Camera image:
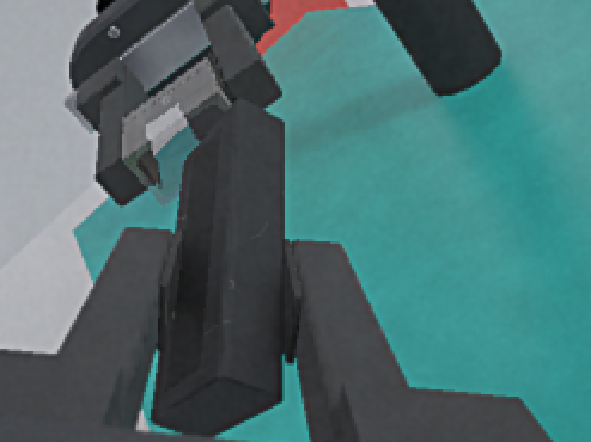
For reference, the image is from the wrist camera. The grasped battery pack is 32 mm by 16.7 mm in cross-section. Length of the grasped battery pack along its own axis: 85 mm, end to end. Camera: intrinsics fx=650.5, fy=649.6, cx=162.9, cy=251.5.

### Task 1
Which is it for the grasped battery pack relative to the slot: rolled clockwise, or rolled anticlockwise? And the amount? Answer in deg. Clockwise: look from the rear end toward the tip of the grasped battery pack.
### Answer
Anticlockwise, 23.9 degrees
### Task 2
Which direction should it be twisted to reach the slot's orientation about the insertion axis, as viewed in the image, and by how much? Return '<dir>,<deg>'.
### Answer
clockwise,23.9
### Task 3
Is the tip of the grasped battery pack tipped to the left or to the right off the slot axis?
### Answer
Right
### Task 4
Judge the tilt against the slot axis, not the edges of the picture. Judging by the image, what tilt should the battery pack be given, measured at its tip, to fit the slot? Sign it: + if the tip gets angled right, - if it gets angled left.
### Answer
-13.8°
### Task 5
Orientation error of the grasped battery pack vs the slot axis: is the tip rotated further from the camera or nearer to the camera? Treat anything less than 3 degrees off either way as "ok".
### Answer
Nearer
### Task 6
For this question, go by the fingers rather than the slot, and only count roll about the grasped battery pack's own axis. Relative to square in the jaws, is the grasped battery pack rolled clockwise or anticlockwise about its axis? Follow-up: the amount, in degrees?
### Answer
Clockwise, 29.7 degrees
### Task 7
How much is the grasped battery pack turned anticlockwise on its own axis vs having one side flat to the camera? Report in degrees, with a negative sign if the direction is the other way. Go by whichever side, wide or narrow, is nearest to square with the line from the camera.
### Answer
-30.4
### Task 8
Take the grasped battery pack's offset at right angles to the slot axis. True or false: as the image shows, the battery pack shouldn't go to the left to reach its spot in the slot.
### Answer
False
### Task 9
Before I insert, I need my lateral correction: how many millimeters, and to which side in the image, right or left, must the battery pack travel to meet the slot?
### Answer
13.5 mm, left
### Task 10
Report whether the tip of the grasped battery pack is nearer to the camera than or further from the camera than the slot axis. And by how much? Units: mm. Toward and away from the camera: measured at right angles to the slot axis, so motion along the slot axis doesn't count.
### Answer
Nearer, 6.4 mm
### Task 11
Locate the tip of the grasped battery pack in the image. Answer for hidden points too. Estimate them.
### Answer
(232, 142)
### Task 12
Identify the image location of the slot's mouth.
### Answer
(189, 152)
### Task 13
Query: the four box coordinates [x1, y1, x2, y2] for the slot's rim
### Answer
[132, 101, 246, 198]
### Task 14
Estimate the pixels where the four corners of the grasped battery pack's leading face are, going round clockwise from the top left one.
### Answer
(239, 97), (284, 121), (225, 182), (184, 162)
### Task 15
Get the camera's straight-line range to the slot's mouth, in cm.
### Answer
21.3 cm
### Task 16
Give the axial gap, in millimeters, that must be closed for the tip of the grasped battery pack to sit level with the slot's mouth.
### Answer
15.5 mm
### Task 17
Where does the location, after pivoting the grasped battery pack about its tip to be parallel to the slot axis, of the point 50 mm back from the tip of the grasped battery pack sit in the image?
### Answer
(260, 230)
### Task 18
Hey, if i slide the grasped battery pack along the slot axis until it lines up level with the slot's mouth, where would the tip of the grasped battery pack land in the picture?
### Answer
(225, 122)
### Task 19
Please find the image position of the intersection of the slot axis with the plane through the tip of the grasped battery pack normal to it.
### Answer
(193, 173)
